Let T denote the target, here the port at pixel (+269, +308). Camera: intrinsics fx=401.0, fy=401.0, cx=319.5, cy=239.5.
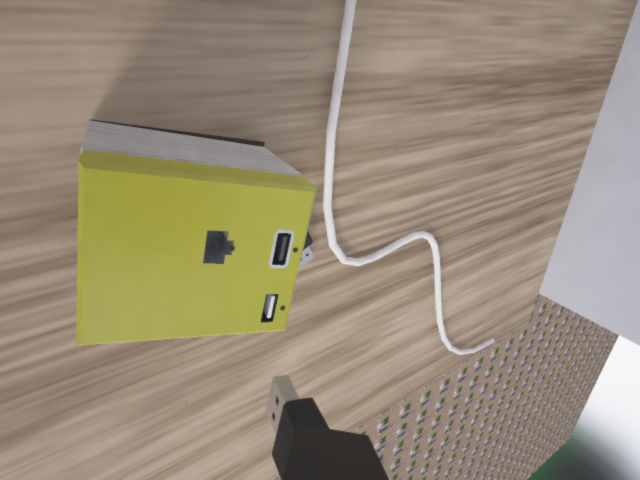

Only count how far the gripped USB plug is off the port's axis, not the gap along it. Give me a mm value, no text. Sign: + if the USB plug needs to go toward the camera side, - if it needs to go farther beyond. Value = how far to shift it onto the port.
-6.9
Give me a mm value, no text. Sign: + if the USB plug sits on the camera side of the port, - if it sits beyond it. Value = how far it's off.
6.9
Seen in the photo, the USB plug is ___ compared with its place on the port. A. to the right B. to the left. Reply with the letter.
B
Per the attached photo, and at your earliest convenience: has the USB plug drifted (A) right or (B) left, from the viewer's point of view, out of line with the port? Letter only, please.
B
